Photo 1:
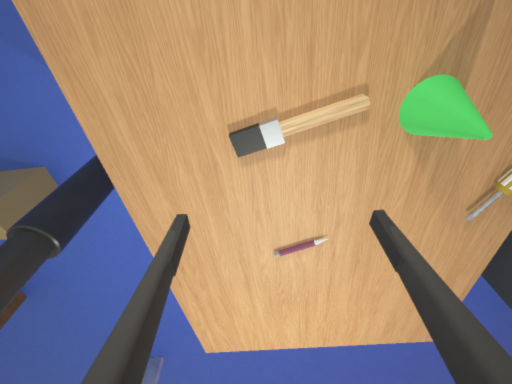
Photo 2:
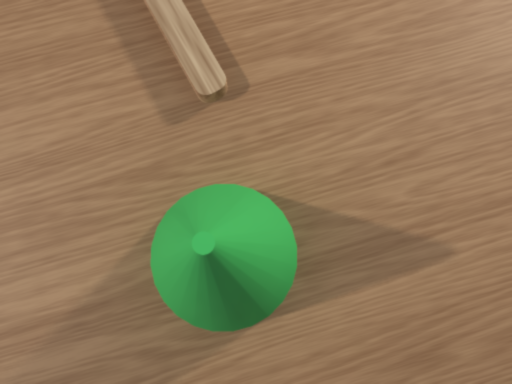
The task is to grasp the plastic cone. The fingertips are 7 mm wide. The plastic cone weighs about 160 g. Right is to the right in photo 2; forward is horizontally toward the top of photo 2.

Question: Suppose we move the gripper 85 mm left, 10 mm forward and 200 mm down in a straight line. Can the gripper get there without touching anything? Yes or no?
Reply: Yes
